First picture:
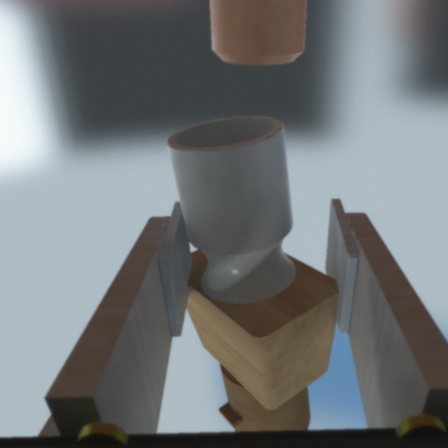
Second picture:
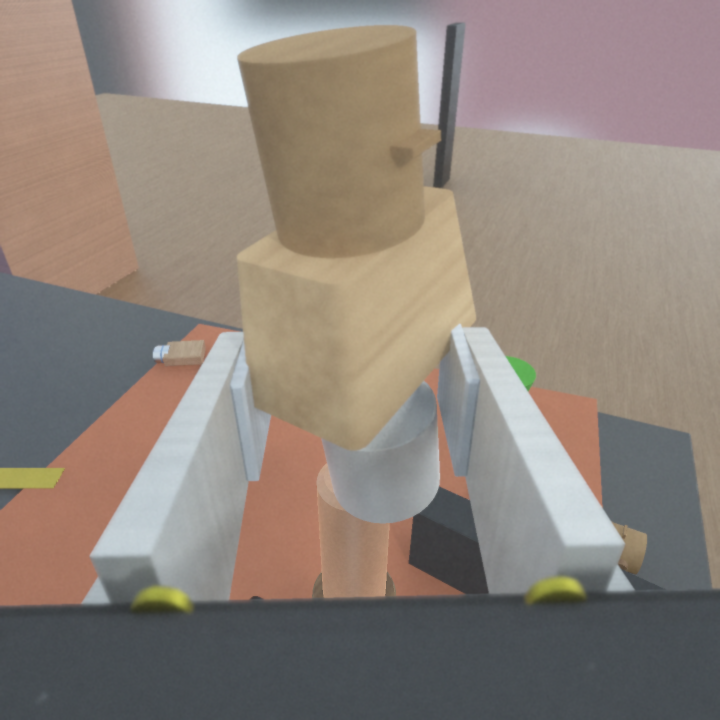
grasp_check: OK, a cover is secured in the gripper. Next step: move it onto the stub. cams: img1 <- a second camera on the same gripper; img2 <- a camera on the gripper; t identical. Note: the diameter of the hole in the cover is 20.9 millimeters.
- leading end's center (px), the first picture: (224, 131)
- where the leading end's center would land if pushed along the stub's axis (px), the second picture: (384, 513)
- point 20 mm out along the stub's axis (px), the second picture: (354, 416)
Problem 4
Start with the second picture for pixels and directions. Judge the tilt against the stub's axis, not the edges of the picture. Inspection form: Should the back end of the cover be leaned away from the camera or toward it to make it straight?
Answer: The back end should be leaned 3° away from the camera.
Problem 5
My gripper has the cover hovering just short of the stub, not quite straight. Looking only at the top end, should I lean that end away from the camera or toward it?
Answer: Away from the camera.
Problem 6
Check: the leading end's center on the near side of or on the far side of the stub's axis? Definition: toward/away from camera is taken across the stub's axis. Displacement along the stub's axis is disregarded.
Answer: near side
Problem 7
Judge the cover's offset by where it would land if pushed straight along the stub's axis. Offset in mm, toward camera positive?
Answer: 11.4 mm
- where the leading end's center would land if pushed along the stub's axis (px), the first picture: (222, 69)
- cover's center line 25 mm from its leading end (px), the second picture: (374, 395)
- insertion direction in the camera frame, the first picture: [0.00, -0.86, -0.51]
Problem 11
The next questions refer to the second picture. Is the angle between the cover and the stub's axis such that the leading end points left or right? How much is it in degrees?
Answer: right, 7°
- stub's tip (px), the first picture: (258, 58)
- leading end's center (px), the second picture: (385, 478)
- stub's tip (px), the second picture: (354, 475)
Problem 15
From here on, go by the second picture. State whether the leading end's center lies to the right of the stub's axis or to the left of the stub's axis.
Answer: right
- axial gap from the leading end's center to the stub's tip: 12.0 mm
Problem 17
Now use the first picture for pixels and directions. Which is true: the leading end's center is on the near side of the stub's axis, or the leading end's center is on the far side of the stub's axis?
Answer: near side
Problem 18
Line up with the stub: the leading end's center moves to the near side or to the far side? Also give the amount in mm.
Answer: far side, 11.6 mm
